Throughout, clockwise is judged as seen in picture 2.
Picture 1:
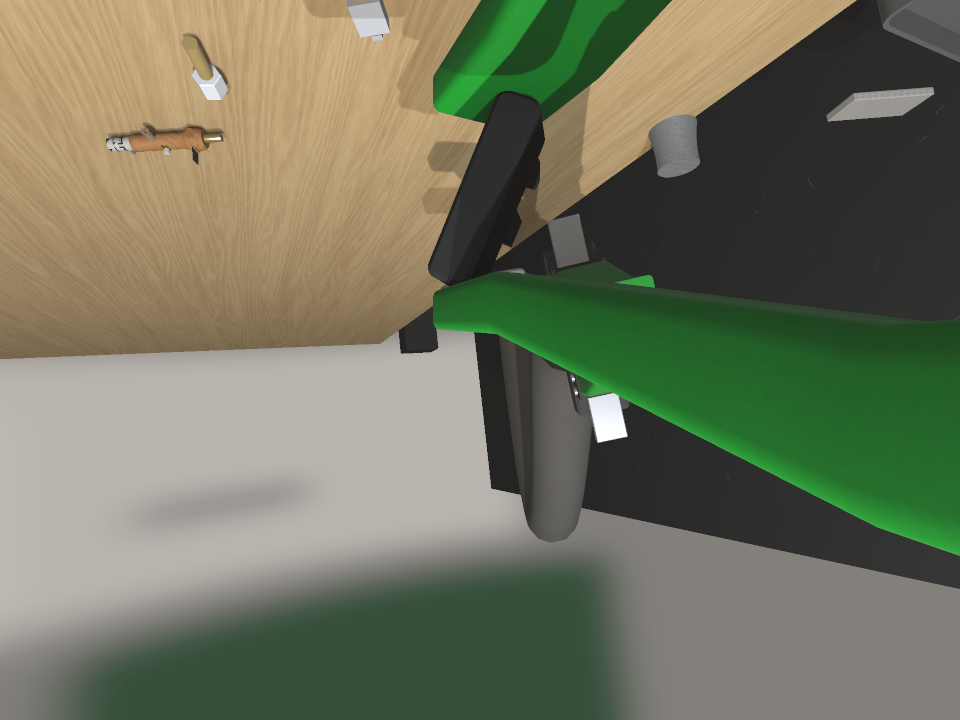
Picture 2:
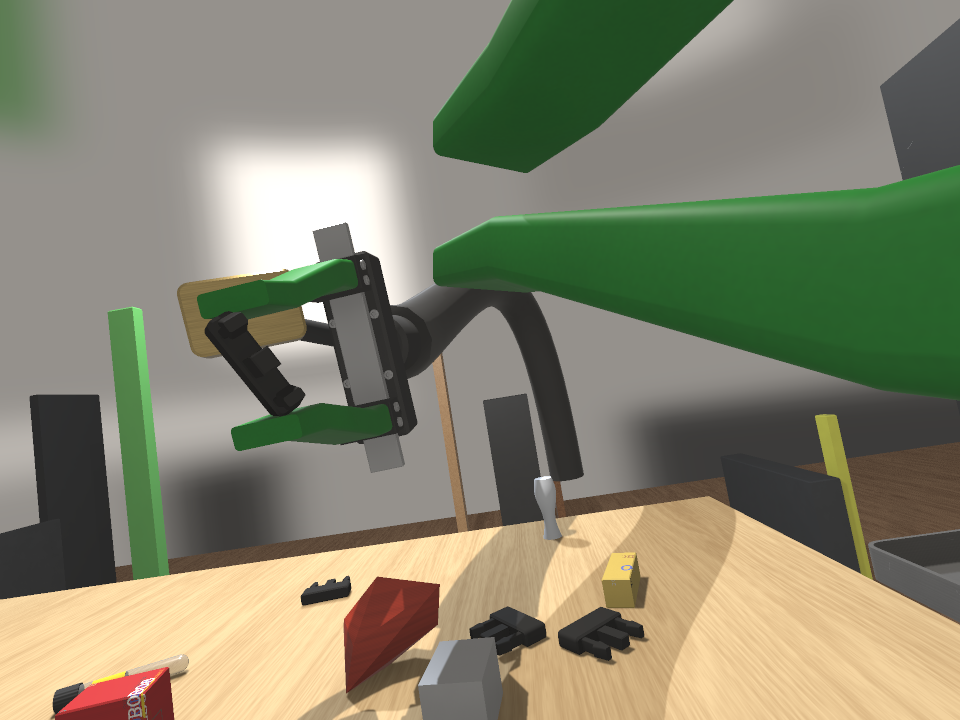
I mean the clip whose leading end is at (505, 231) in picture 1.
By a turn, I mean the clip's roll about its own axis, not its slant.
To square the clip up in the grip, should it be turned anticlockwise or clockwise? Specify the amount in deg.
Clockwise, 23°
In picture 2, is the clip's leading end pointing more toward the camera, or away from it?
Toward
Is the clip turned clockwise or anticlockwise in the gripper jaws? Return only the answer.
Anticlockwise
